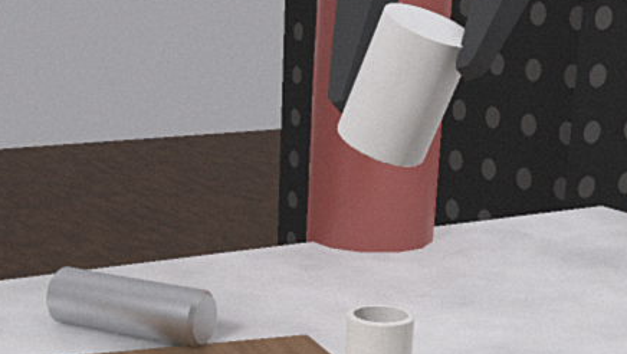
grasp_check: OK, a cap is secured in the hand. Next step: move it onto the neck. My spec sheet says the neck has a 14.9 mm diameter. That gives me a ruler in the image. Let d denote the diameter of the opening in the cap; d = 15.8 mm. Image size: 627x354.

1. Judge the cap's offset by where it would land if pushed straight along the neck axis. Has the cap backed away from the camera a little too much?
No
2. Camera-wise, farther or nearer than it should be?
Nearer
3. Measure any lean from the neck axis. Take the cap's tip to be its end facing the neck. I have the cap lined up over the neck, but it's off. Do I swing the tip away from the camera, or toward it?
Toward the camera.
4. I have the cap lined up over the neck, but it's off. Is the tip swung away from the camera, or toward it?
Away from the camera.
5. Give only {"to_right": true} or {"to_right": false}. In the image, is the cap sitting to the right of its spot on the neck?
{"to_right": false}
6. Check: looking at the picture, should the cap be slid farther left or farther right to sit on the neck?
Farther right
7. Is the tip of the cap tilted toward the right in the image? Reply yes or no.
no
